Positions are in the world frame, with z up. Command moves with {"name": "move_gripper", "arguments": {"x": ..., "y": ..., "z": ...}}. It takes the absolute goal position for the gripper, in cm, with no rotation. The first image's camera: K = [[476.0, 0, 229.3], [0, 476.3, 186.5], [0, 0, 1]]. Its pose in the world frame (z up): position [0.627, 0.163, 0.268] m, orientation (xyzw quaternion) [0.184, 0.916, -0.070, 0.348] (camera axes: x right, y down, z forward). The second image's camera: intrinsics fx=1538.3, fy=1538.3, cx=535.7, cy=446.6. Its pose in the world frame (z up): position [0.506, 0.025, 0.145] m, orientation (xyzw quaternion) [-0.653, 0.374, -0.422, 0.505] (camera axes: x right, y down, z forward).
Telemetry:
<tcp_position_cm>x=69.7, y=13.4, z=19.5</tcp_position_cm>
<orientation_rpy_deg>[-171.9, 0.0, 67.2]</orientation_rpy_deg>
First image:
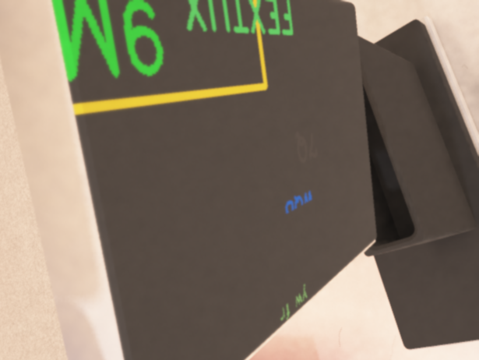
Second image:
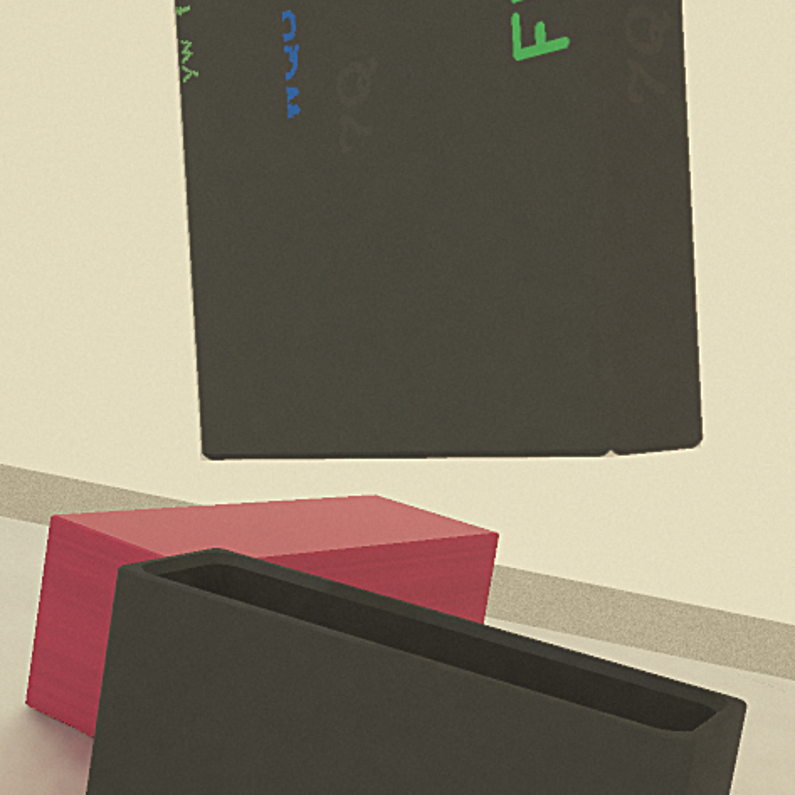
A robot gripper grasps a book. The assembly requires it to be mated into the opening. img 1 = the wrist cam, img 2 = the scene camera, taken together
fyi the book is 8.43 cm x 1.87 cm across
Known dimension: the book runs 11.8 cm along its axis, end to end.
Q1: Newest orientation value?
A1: [-171.9, 0.0, 67.2]

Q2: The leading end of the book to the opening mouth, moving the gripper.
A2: {"name": "move_gripper", "arguments": {"x": 70.5, "y": 13.3, "z": 16.8}}

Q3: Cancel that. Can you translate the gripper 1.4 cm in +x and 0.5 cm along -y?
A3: {"name": "move_gripper", "arguments": {"x": 71.1, "y": 12.9, "z": 19.5}}
